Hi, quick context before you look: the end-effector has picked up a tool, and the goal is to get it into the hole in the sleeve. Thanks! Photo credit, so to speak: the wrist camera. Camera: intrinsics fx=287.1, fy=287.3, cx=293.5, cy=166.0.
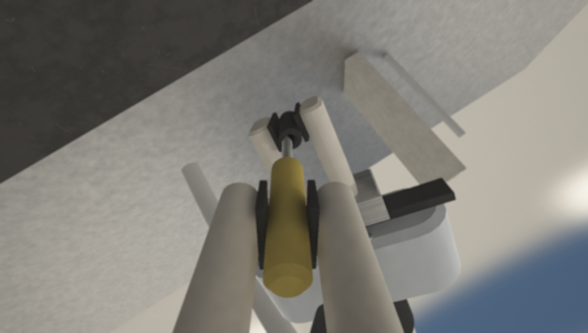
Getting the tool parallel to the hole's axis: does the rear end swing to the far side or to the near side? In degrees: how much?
0 degrees
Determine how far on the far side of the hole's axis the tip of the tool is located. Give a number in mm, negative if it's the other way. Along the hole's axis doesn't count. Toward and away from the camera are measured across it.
-2
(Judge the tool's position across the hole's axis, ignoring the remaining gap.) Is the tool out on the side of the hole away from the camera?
No
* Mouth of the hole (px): (290, 139)
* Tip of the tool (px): (287, 136)
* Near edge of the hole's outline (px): (290, 134)
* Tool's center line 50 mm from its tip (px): (287, 203)
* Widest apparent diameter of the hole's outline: 10 px
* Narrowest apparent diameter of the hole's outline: 9 px
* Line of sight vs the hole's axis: 27 degrees
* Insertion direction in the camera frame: [-0.02, -0.53, 0.85]
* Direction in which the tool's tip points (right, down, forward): [-0.02, -0.53, 0.85]
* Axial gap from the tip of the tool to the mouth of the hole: 0 mm
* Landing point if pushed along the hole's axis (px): (287, 136)
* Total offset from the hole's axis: 2 mm
